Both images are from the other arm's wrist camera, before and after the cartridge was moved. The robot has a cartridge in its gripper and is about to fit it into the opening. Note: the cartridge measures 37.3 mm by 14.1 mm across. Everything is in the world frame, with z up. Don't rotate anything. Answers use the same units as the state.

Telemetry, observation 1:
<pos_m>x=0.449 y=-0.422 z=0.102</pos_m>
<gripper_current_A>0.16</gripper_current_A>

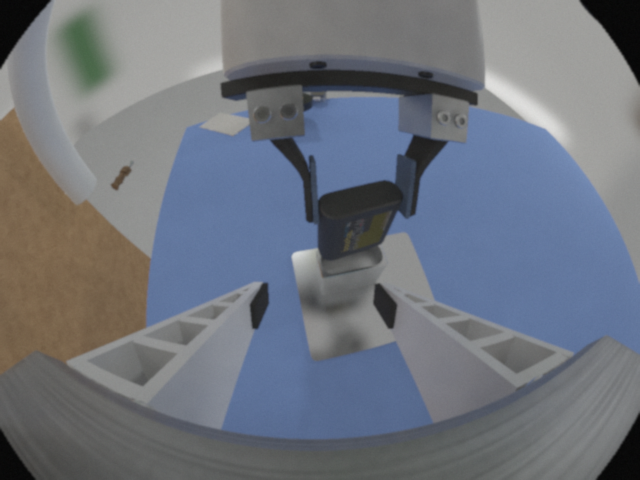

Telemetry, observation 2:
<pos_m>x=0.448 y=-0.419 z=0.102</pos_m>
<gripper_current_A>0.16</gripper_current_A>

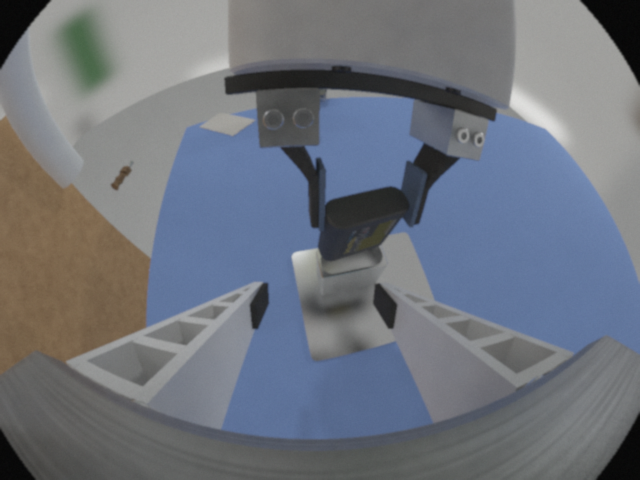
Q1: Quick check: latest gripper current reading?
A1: 0.16 A

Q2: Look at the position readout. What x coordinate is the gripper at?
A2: 0.448 m
